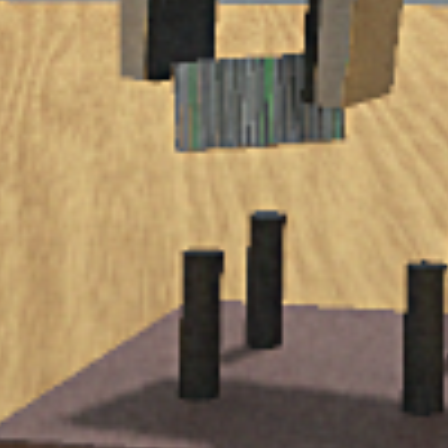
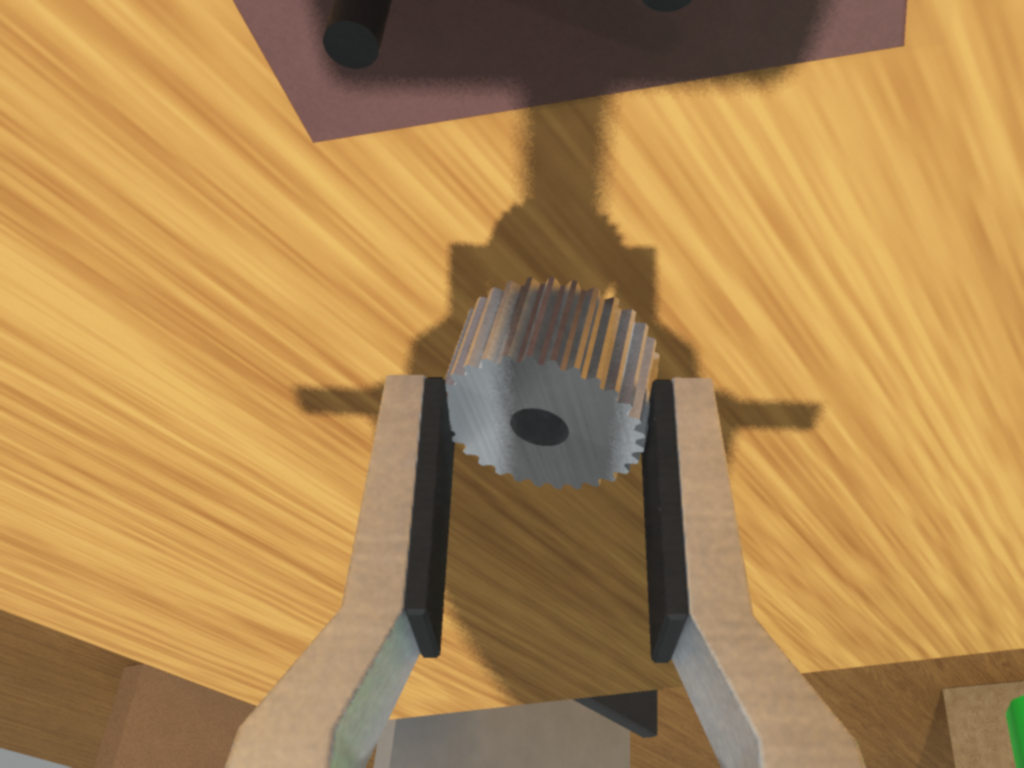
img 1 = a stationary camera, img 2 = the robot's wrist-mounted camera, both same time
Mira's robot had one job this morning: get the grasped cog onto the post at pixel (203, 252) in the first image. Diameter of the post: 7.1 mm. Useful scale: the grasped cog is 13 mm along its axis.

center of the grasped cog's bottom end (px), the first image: (261, 146)
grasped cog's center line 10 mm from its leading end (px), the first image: (258, 82)
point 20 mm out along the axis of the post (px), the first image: (206, 136)
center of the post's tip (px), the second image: (351, 45)
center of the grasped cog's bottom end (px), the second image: (560, 349)
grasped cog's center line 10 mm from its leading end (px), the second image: (544, 406)
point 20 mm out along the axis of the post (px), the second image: (320, 157)
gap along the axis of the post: 24.1 mm
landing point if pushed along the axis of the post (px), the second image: (568, 218)
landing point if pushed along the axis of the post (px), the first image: (256, 300)
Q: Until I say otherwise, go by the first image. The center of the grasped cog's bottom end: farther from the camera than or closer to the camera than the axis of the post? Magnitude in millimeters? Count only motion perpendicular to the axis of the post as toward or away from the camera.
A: closer, 39.5 mm
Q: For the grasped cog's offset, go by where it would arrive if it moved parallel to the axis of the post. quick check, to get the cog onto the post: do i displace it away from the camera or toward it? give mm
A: away from the camera, 39.5 mm
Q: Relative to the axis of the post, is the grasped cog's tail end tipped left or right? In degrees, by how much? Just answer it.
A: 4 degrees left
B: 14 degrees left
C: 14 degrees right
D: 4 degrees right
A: A
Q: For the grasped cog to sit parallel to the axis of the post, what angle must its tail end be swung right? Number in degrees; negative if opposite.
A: 4
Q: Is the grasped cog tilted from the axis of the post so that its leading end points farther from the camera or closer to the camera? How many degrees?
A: closer, 9 degrees
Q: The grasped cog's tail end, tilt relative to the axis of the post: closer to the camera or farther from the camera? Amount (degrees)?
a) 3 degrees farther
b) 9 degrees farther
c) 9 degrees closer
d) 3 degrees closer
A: b
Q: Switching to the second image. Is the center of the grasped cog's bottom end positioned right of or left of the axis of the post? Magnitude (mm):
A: right, 32.6 mm
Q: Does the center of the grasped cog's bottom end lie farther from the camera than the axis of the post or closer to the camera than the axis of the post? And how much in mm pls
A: farther, 24.0 mm
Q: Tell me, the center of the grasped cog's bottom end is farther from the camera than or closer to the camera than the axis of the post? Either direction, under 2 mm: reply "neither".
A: farther
